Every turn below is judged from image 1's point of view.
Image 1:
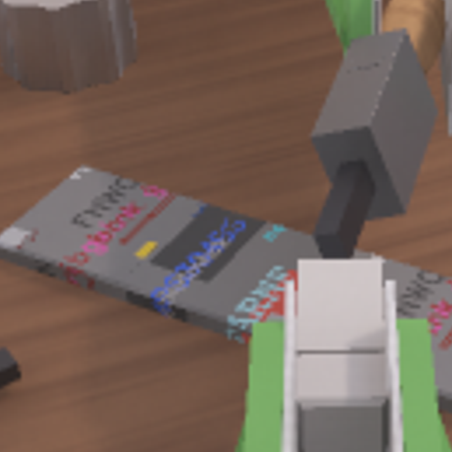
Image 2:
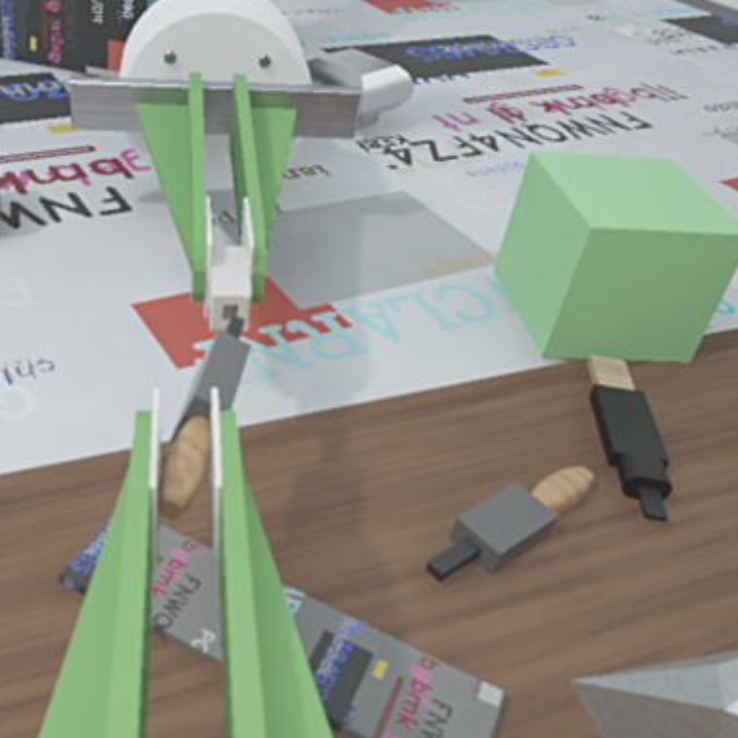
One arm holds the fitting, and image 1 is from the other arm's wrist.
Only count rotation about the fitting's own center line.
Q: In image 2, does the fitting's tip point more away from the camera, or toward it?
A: away

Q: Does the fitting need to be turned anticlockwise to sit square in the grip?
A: no

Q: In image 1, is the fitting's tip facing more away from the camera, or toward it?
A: toward
